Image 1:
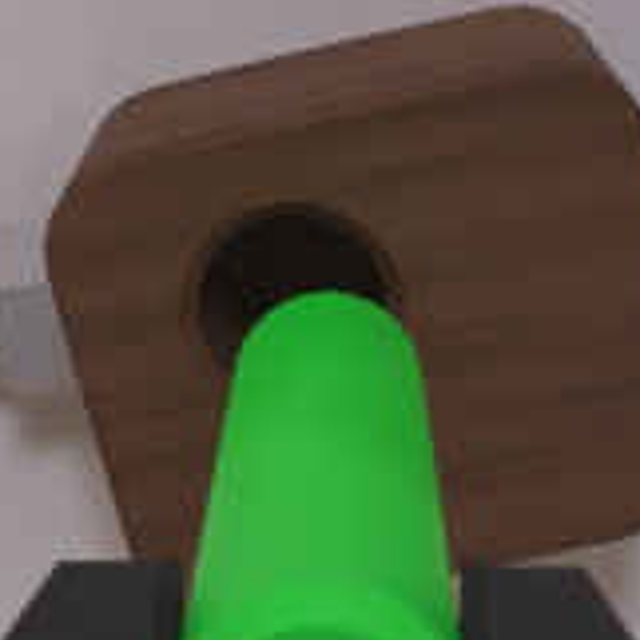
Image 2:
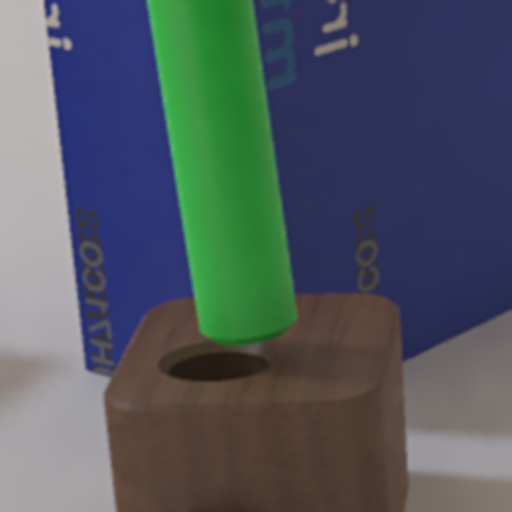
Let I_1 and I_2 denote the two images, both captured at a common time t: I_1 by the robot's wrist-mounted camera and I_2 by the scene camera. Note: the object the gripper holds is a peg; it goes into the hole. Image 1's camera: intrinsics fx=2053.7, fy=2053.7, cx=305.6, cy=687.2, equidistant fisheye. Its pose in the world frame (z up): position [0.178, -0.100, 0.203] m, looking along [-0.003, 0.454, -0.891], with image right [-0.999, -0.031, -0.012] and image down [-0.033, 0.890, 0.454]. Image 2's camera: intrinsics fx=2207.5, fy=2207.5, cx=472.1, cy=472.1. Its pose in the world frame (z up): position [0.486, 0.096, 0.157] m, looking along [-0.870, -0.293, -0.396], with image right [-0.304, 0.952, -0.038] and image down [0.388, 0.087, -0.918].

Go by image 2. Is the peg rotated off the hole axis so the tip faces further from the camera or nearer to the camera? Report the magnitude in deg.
Nearer, 1 deg
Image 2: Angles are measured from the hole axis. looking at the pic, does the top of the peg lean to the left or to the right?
left
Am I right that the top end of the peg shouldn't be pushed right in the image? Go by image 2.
No
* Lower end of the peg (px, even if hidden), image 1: (328, 378)
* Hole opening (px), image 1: (292, 312)
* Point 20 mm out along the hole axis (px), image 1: (287, 386)
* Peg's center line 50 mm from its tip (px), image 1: (322, 581)
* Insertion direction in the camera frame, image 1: [0.01, -0.45, 0.89]
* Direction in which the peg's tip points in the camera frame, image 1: [0.02, -0.39, 0.92]
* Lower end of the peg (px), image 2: (250, 332)
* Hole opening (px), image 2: (218, 360)
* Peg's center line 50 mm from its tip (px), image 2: (203, 25)
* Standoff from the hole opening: 4.0 mm
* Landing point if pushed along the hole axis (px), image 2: (252, 355)
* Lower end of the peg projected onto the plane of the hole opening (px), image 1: (328, 364)
